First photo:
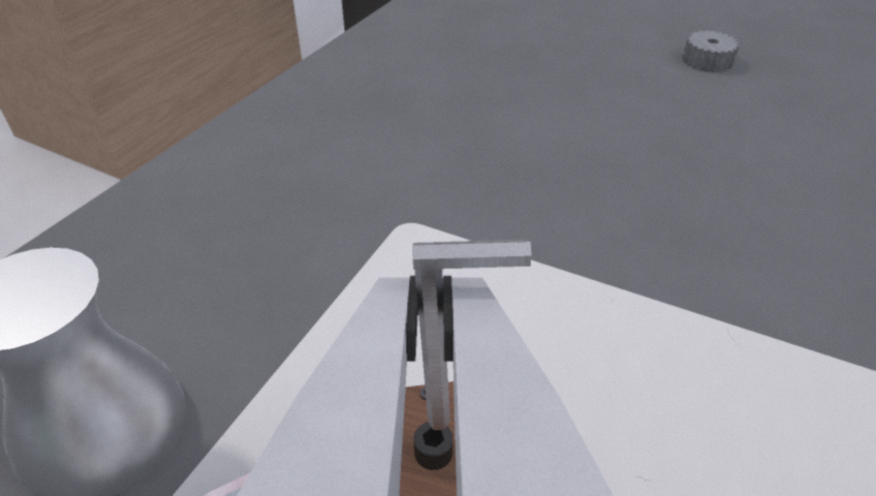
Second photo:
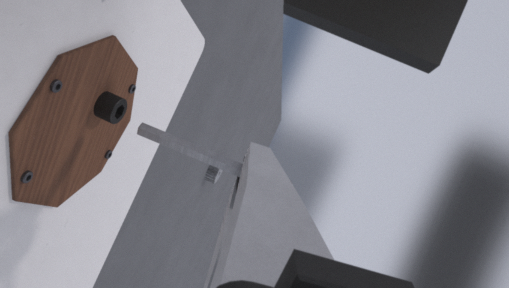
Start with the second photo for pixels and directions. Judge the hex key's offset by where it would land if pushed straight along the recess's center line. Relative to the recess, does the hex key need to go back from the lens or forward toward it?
Back from the lens, 1 mm.
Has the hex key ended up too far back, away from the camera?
No
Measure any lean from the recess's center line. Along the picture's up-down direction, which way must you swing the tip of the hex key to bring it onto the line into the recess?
Upward
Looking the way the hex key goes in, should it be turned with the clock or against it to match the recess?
With it
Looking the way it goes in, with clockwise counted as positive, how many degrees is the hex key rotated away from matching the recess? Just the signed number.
-14.4
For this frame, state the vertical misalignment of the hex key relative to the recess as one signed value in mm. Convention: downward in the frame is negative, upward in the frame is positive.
-3 mm
